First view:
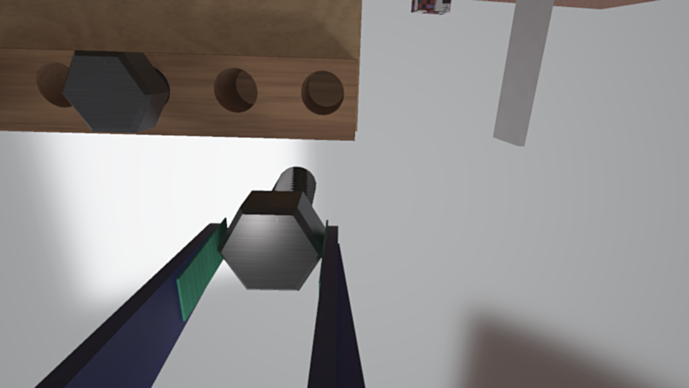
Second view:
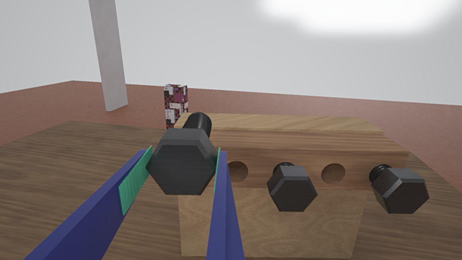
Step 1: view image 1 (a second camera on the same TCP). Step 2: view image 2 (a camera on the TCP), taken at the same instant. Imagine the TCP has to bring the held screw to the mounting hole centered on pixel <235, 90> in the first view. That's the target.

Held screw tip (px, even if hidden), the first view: (297, 184)
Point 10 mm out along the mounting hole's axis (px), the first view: (229, 92)
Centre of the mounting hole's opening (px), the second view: (236, 171)
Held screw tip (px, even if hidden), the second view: (199, 123)
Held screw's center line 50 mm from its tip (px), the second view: (187, 153)
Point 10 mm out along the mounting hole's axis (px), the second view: (236, 178)
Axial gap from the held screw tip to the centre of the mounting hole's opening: 6.2 mm
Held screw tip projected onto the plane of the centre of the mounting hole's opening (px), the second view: (200, 121)
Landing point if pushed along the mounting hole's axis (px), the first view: (298, 180)
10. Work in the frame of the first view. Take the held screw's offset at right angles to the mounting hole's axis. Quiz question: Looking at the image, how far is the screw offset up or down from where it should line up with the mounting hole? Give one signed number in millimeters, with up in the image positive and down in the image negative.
-45.5 mm
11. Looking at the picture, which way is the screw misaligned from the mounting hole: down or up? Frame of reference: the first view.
Down
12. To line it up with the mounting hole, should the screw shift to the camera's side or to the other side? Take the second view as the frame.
the other side
